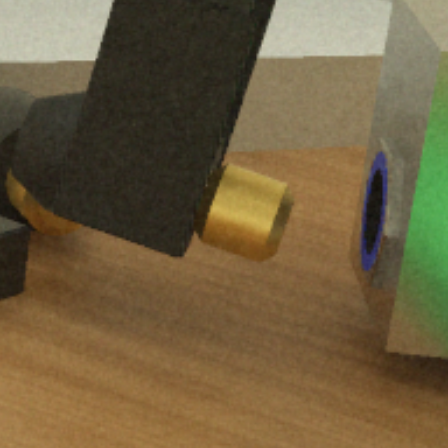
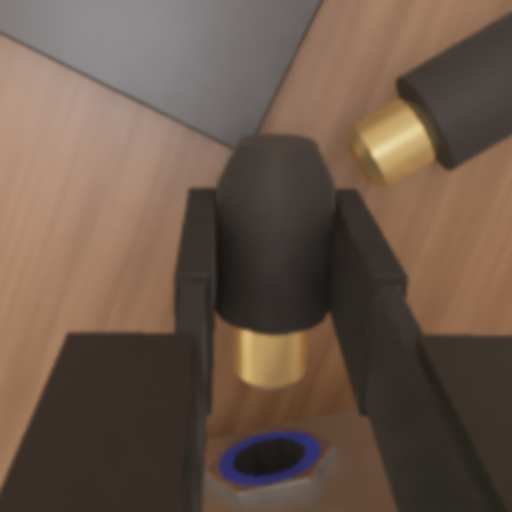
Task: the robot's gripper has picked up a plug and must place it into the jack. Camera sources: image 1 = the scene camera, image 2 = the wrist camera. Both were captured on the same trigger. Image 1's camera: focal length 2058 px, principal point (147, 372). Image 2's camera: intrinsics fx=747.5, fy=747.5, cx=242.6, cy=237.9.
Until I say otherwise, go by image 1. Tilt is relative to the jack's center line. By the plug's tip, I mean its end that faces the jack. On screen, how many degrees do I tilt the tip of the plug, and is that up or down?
12.7°, up
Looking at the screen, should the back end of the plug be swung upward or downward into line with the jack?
downward
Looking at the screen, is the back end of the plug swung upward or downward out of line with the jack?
upward
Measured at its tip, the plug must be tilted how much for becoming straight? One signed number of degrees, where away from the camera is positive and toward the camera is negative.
+9.0°
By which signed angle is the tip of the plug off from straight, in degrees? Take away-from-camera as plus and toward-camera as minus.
-9.0°
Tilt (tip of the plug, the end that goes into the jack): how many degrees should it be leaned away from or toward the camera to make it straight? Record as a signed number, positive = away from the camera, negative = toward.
9.0°
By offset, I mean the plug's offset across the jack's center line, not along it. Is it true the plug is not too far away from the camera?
No
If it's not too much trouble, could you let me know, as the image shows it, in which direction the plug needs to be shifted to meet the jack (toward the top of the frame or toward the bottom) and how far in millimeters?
Toward the top of the frame, 4.1 mm
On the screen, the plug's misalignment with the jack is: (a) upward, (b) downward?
(b) downward
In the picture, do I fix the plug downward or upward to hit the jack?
Fix it upward in the picture.
